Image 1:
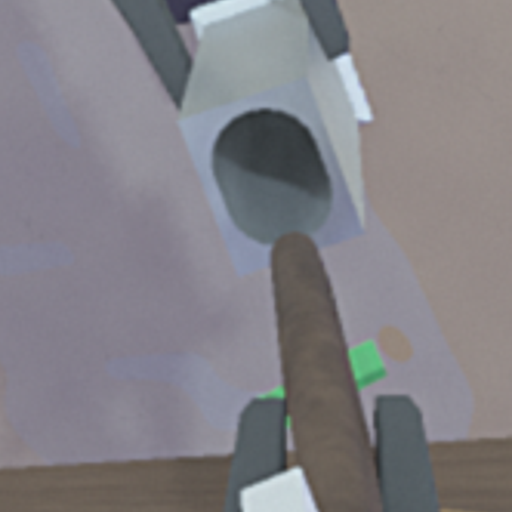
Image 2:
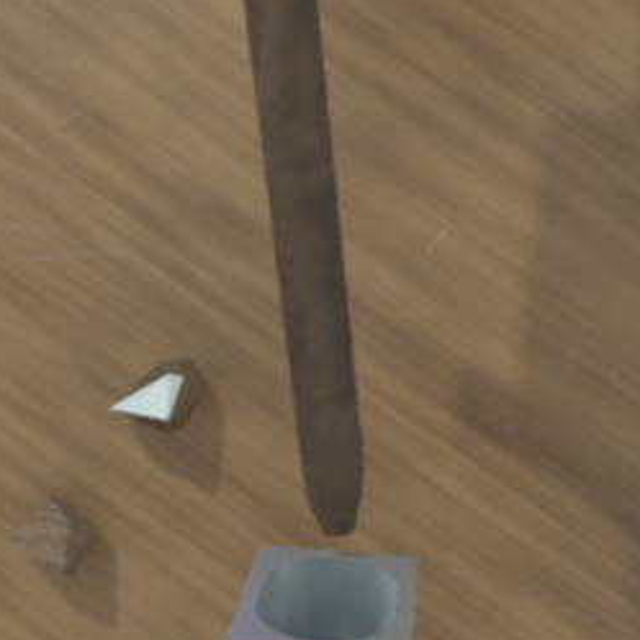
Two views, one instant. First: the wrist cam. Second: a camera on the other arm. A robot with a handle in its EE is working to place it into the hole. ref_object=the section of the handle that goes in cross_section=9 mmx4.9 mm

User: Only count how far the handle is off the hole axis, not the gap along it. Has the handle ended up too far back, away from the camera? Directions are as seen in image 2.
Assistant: Yes

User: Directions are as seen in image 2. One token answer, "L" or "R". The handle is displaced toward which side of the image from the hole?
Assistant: R

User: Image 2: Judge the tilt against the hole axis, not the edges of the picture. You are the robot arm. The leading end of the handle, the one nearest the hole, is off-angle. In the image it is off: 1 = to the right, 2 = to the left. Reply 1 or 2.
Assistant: 1

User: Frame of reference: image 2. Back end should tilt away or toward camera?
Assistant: away
